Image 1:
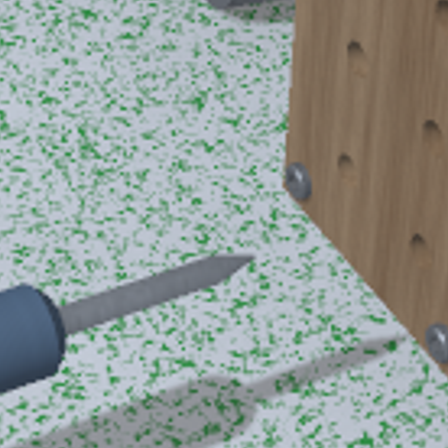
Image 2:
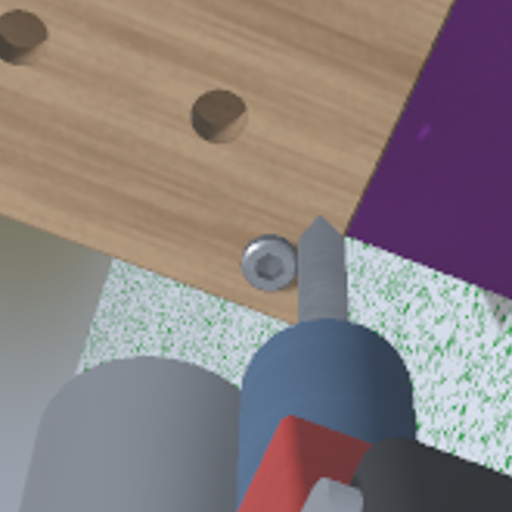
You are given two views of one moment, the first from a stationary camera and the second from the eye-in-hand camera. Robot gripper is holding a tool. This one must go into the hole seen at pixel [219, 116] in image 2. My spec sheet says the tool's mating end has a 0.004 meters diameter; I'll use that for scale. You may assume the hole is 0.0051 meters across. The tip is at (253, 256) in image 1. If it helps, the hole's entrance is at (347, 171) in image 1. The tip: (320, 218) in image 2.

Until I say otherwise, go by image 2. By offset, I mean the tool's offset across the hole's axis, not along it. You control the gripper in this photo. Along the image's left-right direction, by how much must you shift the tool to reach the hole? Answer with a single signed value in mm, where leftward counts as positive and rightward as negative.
+8.8 mm

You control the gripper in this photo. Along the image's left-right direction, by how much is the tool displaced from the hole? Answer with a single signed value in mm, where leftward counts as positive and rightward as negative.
-8.8 mm

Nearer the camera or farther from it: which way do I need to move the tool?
Nearer the camera.

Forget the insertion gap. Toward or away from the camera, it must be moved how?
Toward the camera
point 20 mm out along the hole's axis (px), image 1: (217, 213)
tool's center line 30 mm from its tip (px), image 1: (51, 325)
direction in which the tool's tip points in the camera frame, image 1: [0.84, -0.24, 0.49]
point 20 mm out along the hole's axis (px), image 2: (214, 209)
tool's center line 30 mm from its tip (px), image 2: (326, 384)
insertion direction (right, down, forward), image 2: [-0.02, -0.46, 0.89]
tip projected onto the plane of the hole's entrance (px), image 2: (317, 152)
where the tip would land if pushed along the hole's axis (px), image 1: (344, 226)

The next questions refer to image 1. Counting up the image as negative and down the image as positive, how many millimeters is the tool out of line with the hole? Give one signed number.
+6.9 mm
